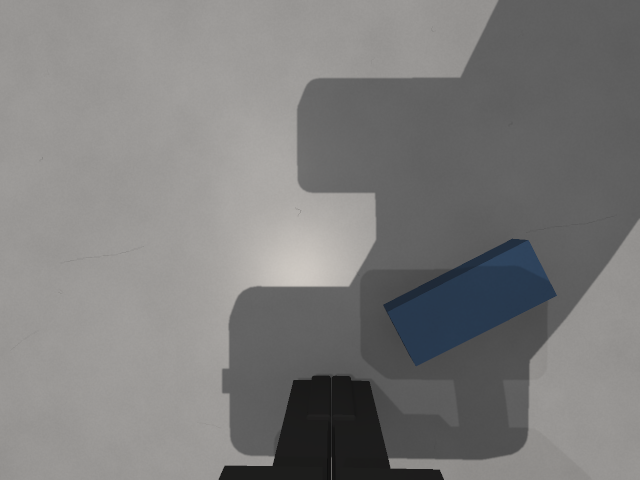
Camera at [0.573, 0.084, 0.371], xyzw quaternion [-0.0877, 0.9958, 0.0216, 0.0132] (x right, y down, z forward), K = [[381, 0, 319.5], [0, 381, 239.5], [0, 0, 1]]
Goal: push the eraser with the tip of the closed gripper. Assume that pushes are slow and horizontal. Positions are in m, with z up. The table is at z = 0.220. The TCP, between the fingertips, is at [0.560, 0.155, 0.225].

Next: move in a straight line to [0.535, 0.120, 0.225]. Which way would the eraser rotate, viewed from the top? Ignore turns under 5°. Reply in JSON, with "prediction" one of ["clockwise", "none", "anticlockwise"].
{"prediction": "none"}
